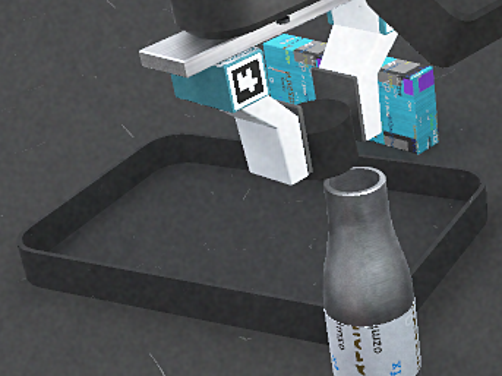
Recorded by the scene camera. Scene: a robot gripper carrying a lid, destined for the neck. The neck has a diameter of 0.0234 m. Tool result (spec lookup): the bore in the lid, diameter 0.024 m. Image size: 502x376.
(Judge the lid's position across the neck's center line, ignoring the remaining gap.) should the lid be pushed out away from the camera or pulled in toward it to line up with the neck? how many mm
pulled in toward the camera, 10.4 mm
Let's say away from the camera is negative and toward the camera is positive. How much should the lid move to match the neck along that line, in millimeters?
+10.4 mm
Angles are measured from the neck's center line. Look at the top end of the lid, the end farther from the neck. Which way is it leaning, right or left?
Left
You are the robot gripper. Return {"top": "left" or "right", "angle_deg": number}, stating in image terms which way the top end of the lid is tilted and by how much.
{"top": "left", "angle_deg": 3}
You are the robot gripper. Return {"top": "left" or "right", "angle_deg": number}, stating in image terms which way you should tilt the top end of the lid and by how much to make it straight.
{"top": "right", "angle_deg": 3}
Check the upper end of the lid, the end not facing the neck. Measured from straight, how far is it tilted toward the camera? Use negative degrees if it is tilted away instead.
3°
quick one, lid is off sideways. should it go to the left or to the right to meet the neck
to the right
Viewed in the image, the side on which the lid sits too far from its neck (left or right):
Left
